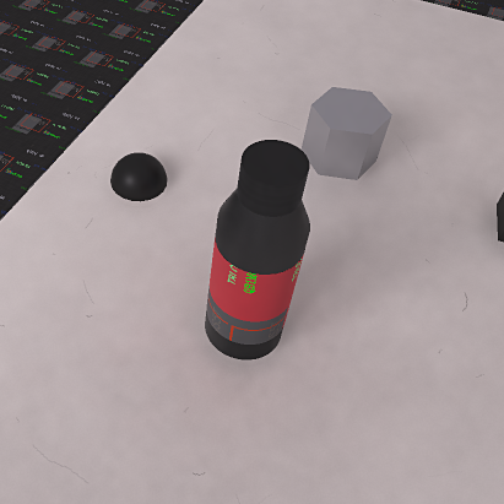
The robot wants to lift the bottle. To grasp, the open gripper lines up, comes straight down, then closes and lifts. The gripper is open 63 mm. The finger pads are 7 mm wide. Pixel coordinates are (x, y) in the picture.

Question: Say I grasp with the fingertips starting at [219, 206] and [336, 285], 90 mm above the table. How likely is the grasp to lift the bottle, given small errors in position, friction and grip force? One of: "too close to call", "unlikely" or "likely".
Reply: too close to call
